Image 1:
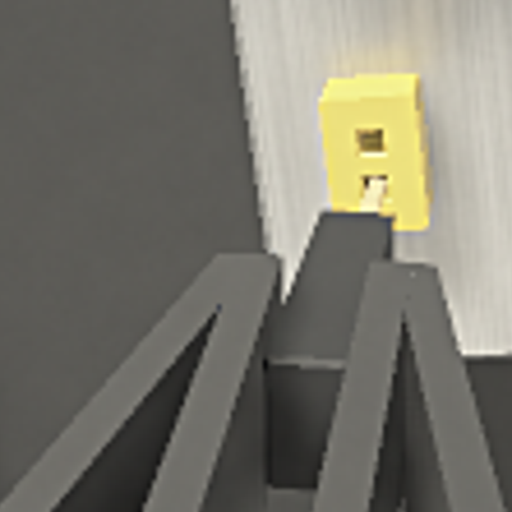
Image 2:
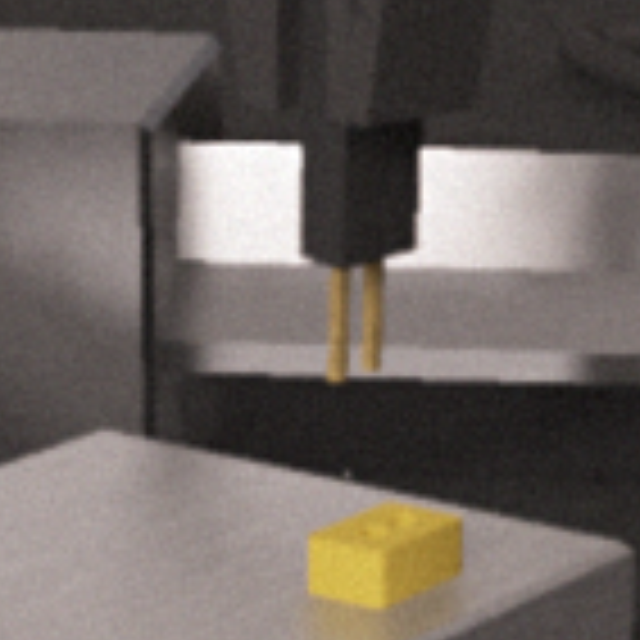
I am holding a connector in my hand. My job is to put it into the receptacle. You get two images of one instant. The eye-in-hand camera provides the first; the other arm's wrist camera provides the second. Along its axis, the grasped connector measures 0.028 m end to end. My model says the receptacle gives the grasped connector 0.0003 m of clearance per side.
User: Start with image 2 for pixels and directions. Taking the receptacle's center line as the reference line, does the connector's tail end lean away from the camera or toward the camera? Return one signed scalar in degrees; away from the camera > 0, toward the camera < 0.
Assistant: -1.2
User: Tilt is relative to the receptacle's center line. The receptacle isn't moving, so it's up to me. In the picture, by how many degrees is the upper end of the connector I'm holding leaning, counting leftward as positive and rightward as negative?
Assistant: -1.8°
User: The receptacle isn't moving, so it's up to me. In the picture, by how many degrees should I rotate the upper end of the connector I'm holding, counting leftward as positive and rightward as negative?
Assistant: 1.8°
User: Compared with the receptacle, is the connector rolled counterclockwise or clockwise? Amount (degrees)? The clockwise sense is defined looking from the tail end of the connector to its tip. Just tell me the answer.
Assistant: 7.0 degrees clockwise
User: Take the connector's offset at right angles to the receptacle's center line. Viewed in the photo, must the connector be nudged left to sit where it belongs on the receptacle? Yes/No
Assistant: No
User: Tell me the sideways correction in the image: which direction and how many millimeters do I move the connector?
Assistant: Right, 2.2 mm
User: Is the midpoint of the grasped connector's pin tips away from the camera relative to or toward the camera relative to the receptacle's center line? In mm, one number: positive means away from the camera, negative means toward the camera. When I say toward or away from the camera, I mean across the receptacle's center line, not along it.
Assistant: -0.3
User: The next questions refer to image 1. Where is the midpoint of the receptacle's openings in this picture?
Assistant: [374, 165]
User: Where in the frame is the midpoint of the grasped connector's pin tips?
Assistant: [378, 210]
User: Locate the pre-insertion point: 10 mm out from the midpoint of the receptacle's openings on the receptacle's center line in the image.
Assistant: [358, 223]
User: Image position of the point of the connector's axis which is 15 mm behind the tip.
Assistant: [343, 316]
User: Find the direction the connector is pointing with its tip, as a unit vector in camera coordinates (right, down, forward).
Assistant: [0.16, -0.37, 0.91]
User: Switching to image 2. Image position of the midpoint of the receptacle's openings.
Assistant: [385, 526]
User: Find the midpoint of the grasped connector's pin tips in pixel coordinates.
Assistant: [354, 374]
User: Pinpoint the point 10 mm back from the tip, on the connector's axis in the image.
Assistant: [358, 239]
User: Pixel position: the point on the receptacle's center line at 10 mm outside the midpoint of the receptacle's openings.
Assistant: [385, 393]
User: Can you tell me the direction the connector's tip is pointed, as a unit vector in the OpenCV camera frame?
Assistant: [-0.04, 0.96, 0.28]
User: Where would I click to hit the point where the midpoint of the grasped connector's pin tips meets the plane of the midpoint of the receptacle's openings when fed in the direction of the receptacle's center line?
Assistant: [354, 527]
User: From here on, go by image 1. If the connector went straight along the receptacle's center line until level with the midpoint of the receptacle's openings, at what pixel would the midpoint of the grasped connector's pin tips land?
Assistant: [394, 144]
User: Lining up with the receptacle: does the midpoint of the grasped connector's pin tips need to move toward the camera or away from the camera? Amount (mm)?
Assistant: 2.0 mm away
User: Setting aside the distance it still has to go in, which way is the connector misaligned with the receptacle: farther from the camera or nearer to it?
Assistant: Nearer
